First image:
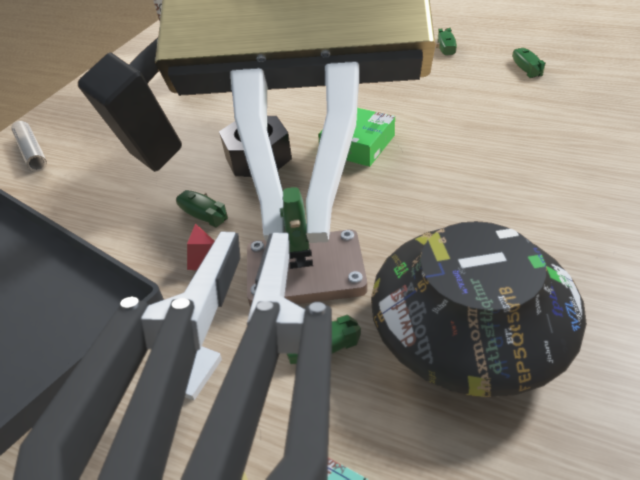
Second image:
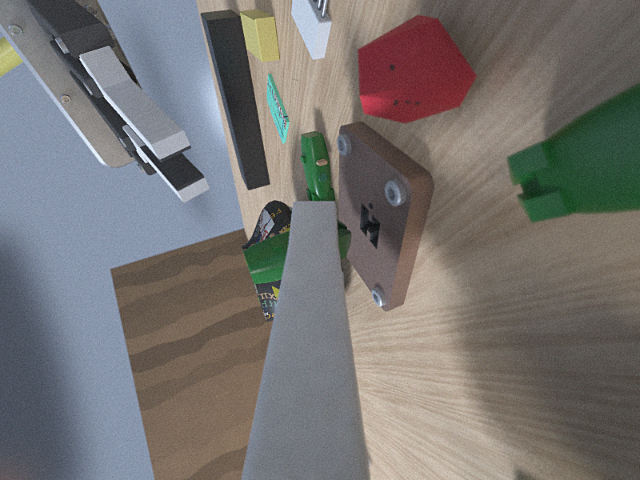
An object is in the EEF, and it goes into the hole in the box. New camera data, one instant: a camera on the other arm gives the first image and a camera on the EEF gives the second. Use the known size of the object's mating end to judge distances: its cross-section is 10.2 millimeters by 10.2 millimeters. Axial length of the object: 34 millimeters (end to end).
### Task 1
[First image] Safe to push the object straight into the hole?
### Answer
Yes. It's lined up and straight, so slide it straight in.
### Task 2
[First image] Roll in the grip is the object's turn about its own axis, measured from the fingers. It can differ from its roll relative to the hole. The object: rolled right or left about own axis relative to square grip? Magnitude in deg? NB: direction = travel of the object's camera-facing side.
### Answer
Right, 6 deg
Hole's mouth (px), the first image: (300, 259)
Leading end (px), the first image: (299, 247)
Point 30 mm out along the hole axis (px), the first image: (294, 214)
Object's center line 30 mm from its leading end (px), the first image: (292, 201)
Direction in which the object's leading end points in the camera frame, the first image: [0.08, 0.71, 0.70]
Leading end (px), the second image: (348, 233)
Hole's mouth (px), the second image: (369, 226)
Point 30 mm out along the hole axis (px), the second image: (285, 254)
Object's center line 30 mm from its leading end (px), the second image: (261, 263)
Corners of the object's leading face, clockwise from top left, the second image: (345, 224), (351, 232), (351, 242), (345, 234)
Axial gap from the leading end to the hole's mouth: 8 mm
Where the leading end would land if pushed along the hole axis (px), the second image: (369, 226)
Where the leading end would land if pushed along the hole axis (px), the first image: (301, 259)
